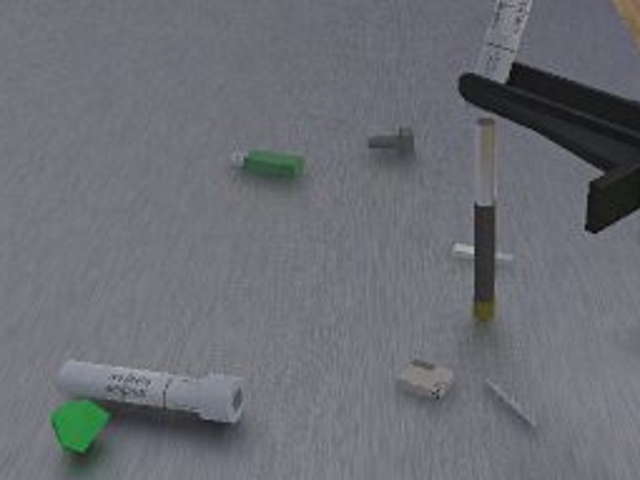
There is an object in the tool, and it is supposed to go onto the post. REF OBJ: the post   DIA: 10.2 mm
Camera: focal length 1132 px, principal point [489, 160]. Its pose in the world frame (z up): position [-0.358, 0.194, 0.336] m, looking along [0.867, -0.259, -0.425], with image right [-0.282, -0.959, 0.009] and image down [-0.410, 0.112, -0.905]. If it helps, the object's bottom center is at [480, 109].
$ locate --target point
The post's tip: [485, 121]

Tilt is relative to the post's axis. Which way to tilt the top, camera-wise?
Toward the camera.

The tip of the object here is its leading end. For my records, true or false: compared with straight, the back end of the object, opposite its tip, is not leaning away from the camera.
False

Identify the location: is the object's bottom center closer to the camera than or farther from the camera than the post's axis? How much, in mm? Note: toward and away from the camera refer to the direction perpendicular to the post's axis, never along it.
Unclear from this view: somewhere between 6.0 mm closer and 7.0 mm farther. A closer look or another angle would help.

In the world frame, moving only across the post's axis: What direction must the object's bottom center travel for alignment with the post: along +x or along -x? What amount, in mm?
Can't tell exactly from this view: probably between 14.0 mm -x and 2.0 mm -x. I'd look again from closer, or from another side.

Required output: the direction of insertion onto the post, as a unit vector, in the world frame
[0.00, 0.00, -1.00]

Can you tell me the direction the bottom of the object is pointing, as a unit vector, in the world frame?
[-0.23, 0.38, -0.90]

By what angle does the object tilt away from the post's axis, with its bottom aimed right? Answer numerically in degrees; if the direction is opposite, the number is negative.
-17

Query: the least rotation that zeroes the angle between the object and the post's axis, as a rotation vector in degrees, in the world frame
[-22, -14, 0]

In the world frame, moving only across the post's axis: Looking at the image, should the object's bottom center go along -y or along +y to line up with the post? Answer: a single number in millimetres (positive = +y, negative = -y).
-1.4

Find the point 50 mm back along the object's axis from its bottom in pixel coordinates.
[510, 13]

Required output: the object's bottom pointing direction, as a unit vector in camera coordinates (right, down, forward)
[-0.30, 0.95, 0.08]

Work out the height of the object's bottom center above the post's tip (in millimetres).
4.6 mm

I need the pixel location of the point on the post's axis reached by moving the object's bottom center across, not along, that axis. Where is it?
[485, 113]

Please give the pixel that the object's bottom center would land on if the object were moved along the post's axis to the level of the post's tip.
[480, 118]

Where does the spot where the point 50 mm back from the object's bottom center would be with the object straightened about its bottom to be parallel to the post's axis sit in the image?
[480, 13]
